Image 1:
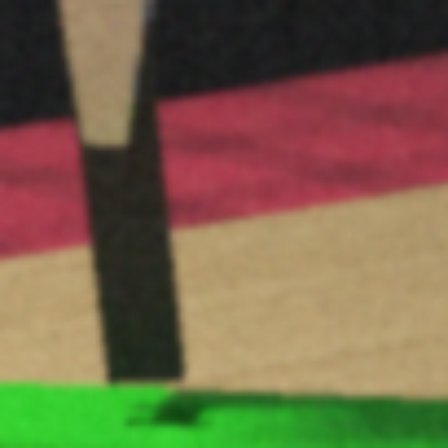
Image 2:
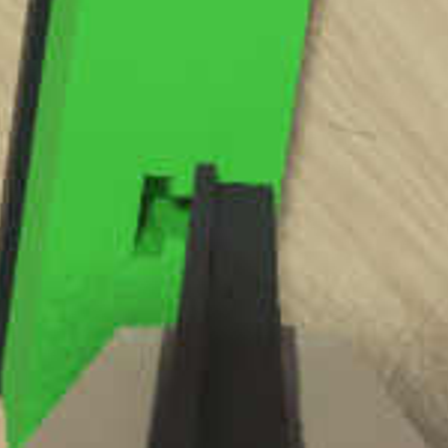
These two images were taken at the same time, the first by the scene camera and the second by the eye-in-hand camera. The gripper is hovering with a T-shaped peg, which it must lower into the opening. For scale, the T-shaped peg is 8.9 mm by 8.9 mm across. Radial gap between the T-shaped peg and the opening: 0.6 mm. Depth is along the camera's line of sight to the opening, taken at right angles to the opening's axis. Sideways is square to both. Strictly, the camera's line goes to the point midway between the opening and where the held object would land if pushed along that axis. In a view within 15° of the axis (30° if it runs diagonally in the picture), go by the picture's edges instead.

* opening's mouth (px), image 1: (177, 415)
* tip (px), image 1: (149, 366)
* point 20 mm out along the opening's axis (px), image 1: (173, 243)
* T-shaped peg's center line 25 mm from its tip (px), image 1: (127, 173)
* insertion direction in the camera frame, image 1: [0.07, 0.96, 0.28]
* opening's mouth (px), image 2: (179, 217)
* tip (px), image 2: (234, 199)
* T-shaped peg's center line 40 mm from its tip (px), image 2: (228, 405)
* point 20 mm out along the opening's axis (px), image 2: (221, 307)
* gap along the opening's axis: 4 mm
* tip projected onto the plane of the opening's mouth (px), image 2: (225, 183)
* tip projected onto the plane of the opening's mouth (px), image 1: (150, 402)
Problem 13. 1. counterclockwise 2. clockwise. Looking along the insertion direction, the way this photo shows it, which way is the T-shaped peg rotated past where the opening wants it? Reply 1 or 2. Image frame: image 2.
1
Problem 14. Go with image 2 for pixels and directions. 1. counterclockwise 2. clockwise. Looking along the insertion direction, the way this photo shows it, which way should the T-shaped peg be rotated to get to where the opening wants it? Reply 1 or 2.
2
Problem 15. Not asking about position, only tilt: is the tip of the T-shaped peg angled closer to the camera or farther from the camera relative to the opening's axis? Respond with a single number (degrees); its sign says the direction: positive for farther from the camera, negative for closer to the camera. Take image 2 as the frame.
9
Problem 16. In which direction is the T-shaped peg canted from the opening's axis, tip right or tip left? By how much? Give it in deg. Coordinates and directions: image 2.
right, 13°
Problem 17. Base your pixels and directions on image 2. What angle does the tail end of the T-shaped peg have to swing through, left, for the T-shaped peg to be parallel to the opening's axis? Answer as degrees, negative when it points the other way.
-13
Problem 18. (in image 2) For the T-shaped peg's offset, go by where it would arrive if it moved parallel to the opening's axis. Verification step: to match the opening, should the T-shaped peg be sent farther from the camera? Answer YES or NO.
YES
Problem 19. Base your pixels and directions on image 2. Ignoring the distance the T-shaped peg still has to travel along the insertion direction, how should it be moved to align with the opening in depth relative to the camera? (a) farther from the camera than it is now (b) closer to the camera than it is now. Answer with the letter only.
a
